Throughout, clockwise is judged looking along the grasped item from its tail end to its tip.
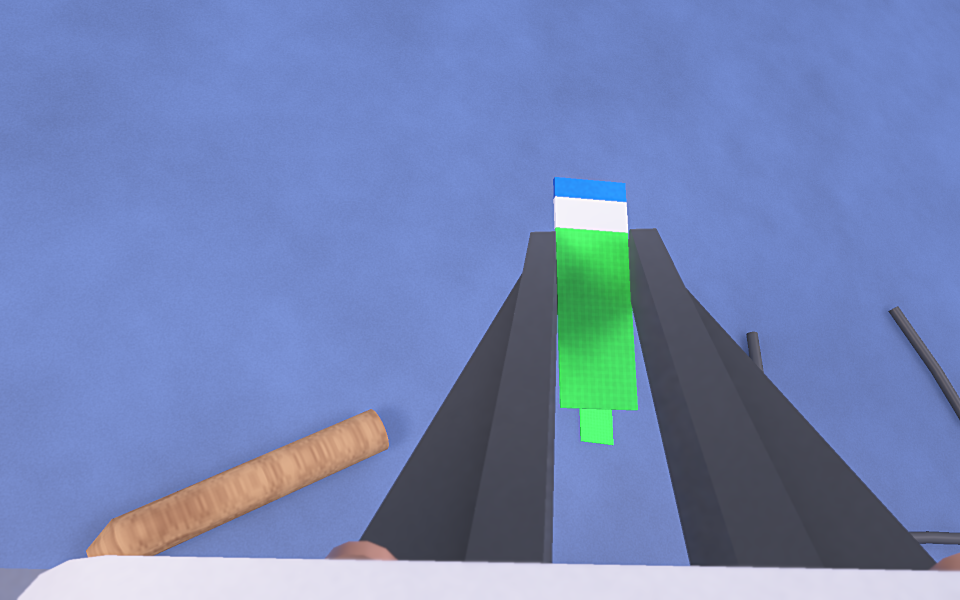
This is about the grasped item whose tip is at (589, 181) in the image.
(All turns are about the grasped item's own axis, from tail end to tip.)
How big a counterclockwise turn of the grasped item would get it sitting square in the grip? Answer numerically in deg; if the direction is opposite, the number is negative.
+17.2
